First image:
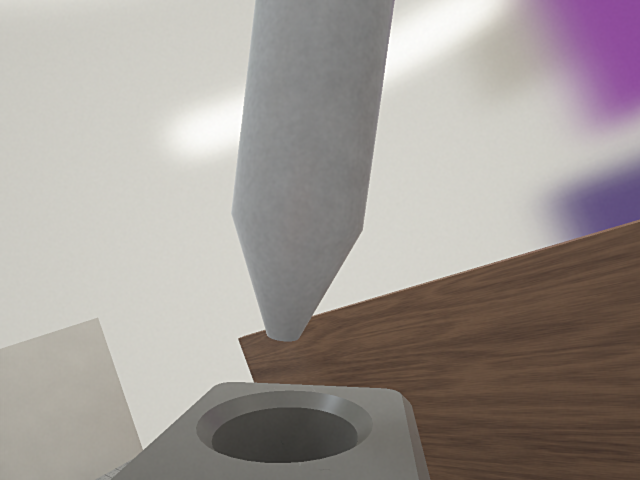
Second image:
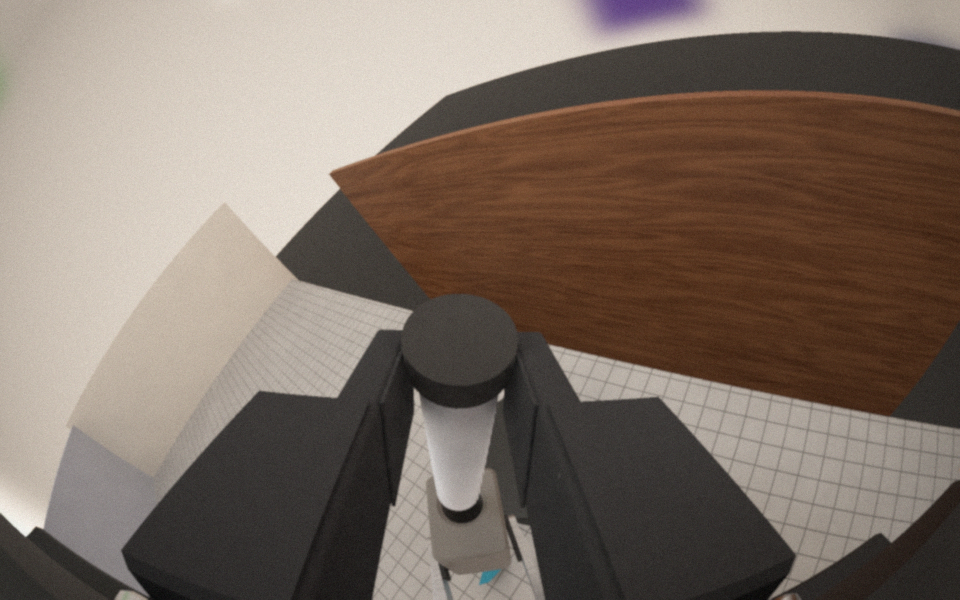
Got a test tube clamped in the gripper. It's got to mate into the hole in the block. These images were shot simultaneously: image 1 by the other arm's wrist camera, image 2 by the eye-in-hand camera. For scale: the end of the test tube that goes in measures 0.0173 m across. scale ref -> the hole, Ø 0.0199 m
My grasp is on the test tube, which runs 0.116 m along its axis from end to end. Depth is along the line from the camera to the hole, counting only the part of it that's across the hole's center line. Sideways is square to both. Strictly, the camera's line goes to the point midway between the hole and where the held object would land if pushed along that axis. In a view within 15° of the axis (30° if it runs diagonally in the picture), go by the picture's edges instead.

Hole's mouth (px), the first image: (286, 419)
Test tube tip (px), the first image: (283, 336)
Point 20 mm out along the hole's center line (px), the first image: (287, 275)
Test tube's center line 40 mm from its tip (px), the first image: (321, 30)
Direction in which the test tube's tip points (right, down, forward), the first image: [-0.13, 0.99, 0.08]
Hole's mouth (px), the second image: (461, 502)
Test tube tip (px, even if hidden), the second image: (458, 499)
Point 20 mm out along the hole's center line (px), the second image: (455, 489)
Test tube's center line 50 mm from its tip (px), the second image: (458, 462)
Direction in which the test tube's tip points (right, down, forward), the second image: [-0.05, 0.69, 0.72]
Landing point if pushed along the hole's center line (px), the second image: (461, 506)
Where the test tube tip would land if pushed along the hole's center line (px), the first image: (282, 425)
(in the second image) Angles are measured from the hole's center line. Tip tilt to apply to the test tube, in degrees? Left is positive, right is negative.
-6°
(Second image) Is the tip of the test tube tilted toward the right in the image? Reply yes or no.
no
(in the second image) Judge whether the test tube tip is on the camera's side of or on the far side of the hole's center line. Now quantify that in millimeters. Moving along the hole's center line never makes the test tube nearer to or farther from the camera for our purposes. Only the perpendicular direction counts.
Camera's side, 2 mm
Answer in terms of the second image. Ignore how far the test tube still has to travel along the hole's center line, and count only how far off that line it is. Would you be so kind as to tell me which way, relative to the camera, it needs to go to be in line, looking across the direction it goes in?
Away from the camera
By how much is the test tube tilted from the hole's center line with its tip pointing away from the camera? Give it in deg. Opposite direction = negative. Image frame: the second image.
6
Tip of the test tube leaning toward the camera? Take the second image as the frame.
No
